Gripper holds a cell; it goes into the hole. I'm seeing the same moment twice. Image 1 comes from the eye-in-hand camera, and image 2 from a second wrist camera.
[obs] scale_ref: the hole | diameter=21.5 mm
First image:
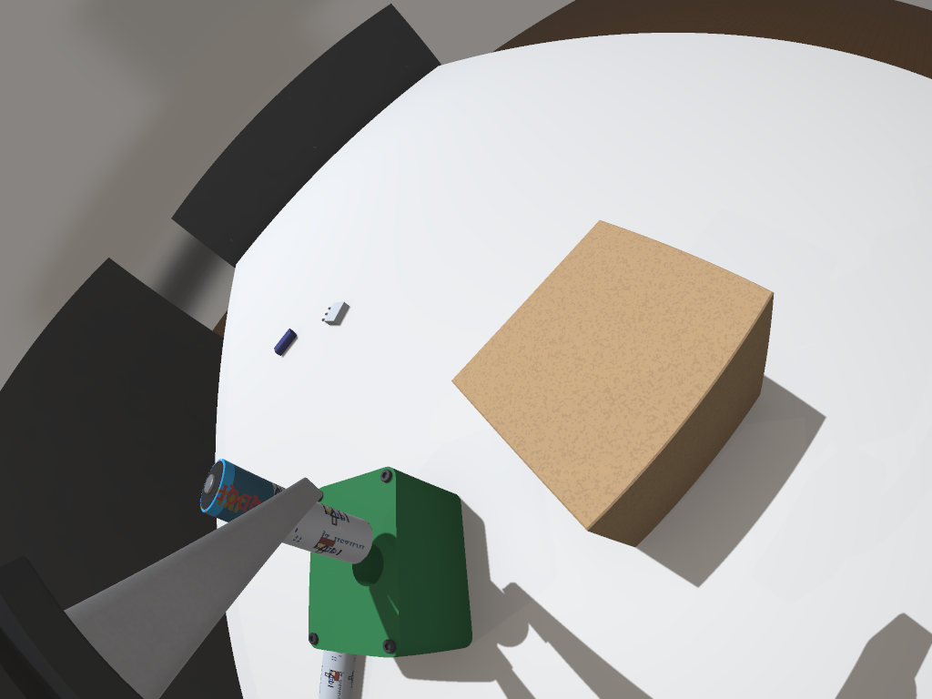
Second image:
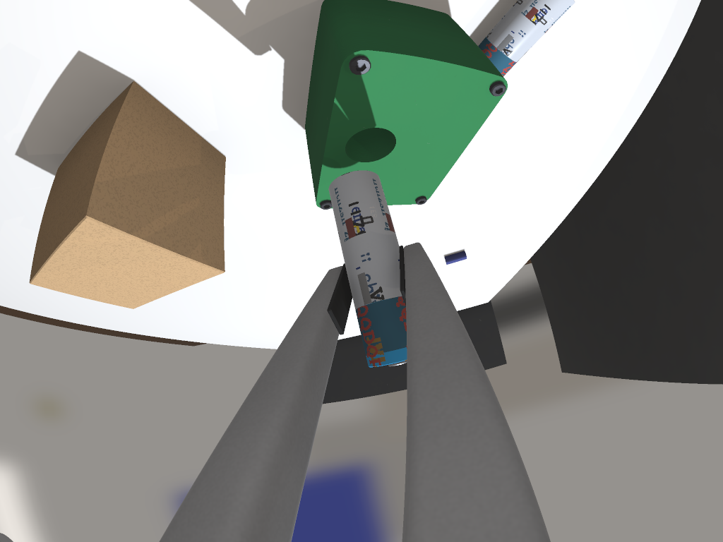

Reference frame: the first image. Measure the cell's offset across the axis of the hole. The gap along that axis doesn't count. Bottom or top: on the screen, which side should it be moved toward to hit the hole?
bottom

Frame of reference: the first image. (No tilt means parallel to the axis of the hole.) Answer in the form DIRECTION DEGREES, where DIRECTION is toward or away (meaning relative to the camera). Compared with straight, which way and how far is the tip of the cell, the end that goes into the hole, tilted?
toward 4

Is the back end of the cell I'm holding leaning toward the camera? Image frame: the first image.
No.

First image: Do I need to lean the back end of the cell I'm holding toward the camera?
Yes.

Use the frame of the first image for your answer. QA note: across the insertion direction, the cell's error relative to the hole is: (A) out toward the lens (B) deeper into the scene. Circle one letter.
A

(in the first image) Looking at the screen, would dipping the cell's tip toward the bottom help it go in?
No
